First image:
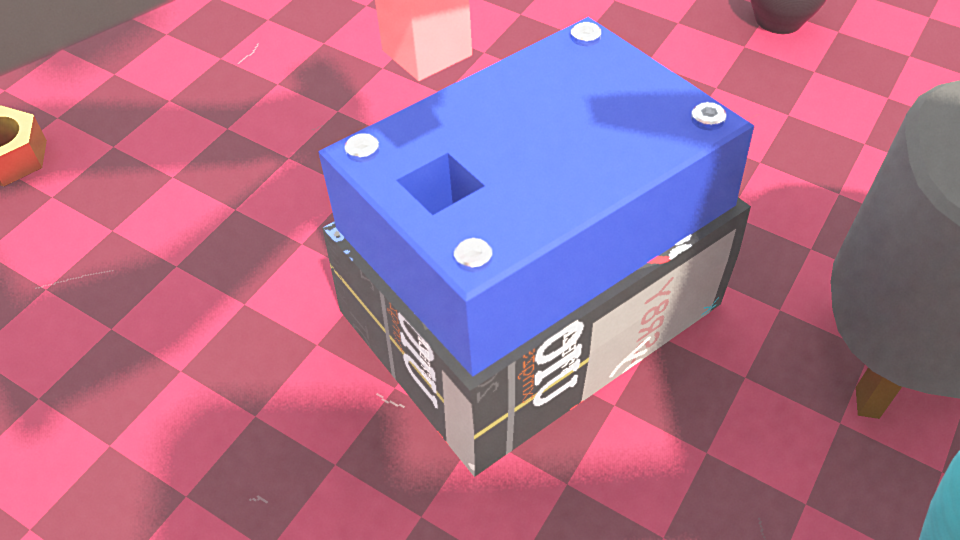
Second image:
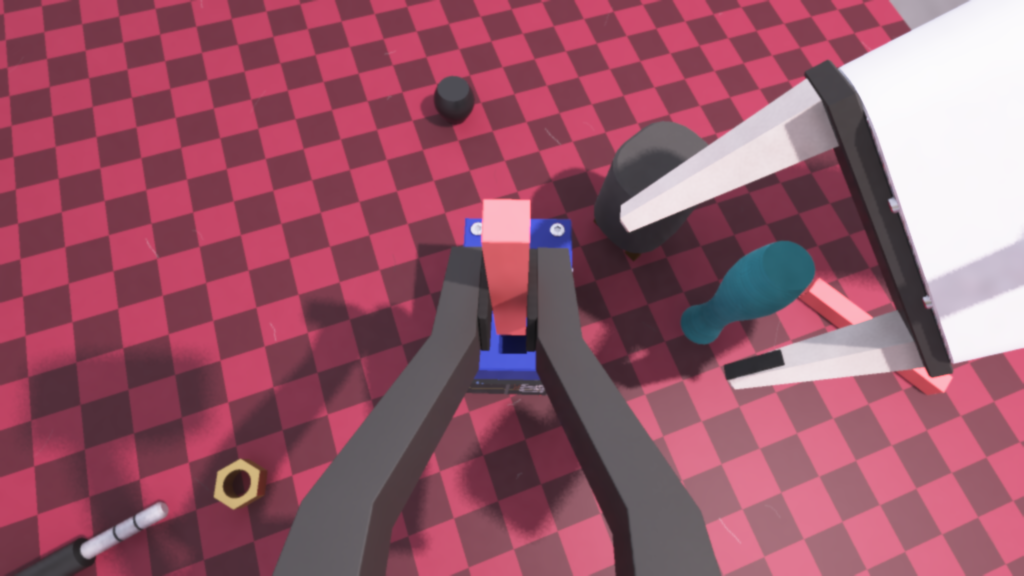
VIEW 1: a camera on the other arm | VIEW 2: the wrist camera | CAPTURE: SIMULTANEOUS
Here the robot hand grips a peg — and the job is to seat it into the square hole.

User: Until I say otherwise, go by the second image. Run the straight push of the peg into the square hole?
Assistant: Yes. It's lined up and straight, so slide it straight in.
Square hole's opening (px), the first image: [440, 183]
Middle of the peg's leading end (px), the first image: [427, 53]
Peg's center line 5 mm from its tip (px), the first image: [424, 23]
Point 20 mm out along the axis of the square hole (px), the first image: [429, 81]
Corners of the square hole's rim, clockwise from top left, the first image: [395, 180], [447, 152], [485, 186], [432, 215]
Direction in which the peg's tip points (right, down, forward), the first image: [0.04, 0.65, 0.76]
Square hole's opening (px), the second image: [513, 339]
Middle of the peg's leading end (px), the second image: [511, 321]
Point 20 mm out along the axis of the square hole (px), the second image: [511, 325]
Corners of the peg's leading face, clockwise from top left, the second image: [497, 307], [525, 307], [525, 335], [496, 334]
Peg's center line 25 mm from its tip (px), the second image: [510, 295]
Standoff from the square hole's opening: 25 mm
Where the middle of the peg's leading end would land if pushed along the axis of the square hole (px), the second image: [512, 339]
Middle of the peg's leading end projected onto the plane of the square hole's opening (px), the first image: [440, 182]
